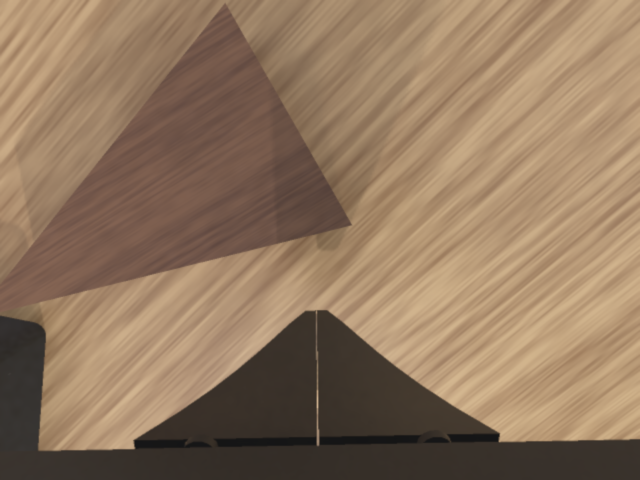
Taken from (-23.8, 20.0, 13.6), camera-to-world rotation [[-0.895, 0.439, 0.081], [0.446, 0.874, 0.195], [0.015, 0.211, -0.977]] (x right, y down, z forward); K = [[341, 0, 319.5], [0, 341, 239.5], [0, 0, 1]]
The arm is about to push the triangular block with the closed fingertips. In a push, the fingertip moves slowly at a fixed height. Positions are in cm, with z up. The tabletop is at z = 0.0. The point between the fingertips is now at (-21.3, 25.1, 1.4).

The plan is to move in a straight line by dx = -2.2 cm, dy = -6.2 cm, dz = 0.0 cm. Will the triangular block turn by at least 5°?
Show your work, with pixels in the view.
The push goes from (316, 317) to (291, 141).
In the view, it goes mostly up.
The center of mass is at (194, 189).
The push's line passes right of the center of mass.
Pushing up, right of the center of mass, turns it counterclockwise.
Answer: Yes

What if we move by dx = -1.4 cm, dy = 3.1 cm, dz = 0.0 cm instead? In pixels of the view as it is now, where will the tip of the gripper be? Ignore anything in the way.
(382, 367)

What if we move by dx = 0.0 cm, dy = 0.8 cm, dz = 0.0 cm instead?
(325, 335)
